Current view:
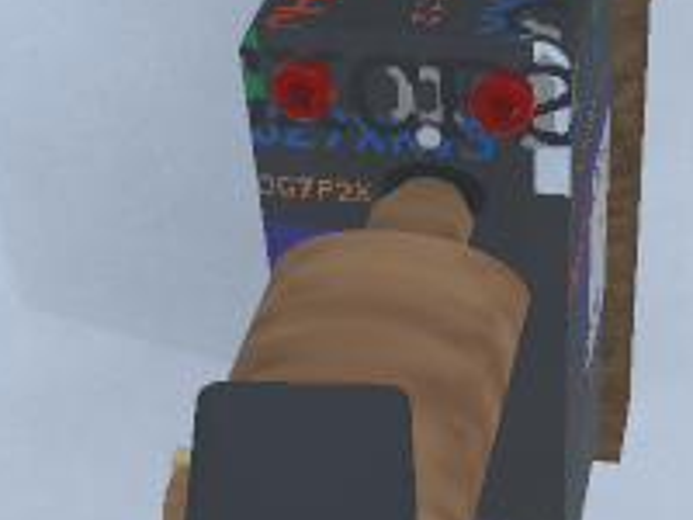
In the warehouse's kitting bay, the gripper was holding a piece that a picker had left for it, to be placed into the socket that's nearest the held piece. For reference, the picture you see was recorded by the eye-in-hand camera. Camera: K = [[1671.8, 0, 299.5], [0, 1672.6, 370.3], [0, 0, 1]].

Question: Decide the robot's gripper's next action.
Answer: It's lined up and straight, so slide it straight in.
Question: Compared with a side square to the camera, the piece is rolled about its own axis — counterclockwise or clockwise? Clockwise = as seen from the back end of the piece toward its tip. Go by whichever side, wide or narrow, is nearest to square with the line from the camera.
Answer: Counterclockwise
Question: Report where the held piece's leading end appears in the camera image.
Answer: (430, 194)
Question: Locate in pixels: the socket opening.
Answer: (432, 194)
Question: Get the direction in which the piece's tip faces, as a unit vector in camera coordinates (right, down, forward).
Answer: [0.26, -0.67, 0.70]
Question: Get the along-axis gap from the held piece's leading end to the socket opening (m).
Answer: 0.000 m
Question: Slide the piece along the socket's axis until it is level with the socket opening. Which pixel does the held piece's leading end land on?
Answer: (430, 193)
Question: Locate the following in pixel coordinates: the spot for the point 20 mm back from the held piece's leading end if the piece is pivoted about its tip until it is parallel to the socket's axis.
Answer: (379, 345)
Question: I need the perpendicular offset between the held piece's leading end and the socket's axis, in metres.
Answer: 0.000 m
